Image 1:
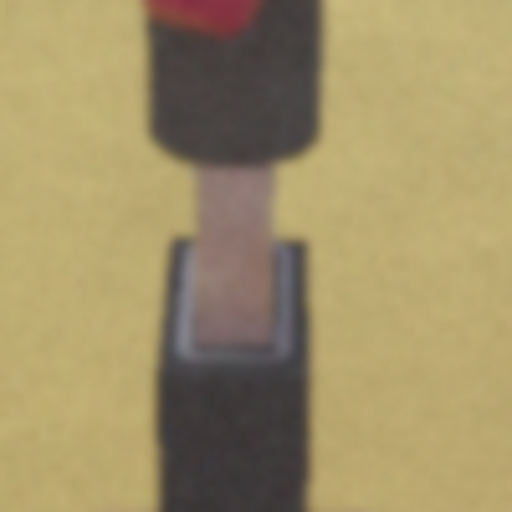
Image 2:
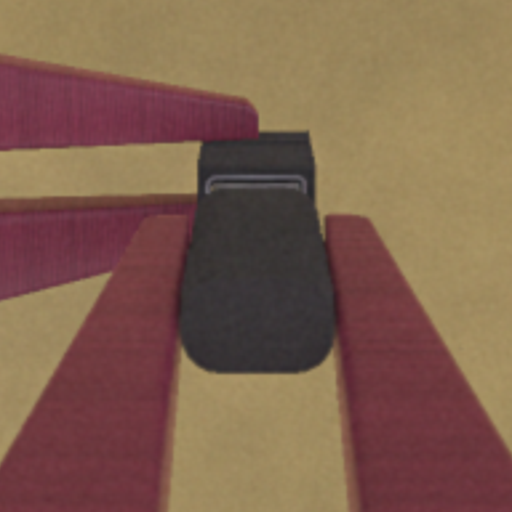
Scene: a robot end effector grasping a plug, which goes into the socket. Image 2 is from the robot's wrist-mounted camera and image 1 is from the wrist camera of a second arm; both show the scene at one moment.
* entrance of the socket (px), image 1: [236, 298]
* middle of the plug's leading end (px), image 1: [236, 296]
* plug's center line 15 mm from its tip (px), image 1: [235, 64]
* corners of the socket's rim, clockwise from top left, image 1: [195, 247], [280, 248], [280, 354], [187, 353]
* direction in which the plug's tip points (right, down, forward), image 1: [0.00, 0.94, 0.33]
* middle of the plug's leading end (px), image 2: [256, 198]
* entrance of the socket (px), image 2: [256, 198]
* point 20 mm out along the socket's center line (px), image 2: [256, 244]
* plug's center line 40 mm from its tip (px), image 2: [257, 305]
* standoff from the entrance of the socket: 0.1 mm
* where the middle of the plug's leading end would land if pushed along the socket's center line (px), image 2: [256, 198]
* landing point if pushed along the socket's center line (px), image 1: [236, 298]
